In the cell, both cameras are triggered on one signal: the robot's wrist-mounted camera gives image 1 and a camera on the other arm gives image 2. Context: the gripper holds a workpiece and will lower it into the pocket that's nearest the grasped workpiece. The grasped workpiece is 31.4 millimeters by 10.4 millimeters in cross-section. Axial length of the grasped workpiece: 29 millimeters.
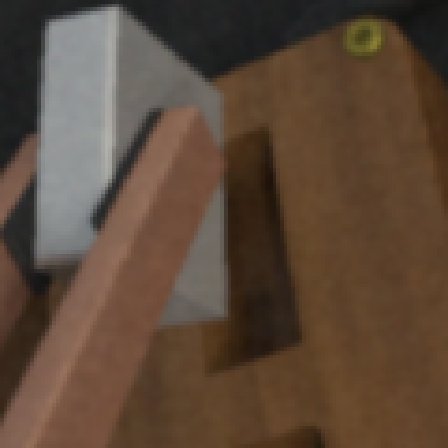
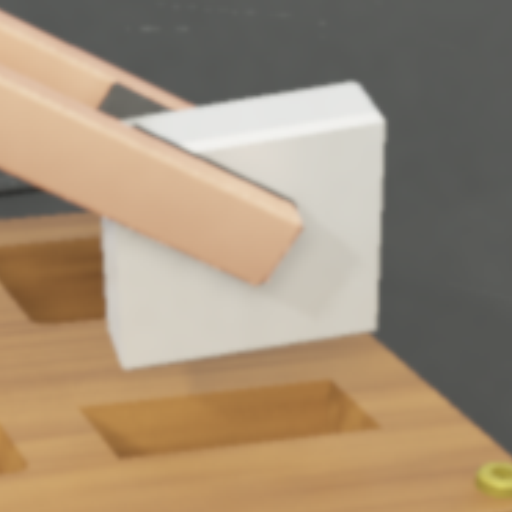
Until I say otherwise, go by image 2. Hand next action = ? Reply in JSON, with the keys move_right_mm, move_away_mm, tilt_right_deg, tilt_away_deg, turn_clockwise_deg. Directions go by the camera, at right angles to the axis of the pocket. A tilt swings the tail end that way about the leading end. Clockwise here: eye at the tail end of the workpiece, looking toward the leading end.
{"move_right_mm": 0.0, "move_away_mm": 0.1, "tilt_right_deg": 7, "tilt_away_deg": 7, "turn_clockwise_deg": -11}
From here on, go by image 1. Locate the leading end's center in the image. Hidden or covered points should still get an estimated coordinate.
[191, 210]
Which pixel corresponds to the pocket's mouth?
[237, 246]
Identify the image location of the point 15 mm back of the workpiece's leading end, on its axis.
[133, 172]
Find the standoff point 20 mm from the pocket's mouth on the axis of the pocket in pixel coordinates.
[156, 182]
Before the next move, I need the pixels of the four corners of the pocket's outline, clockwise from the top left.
[181, 159], [268, 123], [303, 343], [206, 377]
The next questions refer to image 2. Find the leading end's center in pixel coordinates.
[239, 334]
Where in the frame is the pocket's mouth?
[228, 417]
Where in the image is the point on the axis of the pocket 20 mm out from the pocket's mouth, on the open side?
[247, 273]
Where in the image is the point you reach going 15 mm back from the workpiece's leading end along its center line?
[238, 227]
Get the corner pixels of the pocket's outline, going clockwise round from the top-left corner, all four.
[77, 407], [330, 378], [383, 428], [118, 459]
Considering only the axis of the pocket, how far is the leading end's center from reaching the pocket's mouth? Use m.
0.0118 m
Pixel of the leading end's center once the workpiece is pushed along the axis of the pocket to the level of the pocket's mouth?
[228, 417]
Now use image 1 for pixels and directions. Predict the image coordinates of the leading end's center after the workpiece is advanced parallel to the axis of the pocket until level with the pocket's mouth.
[238, 246]
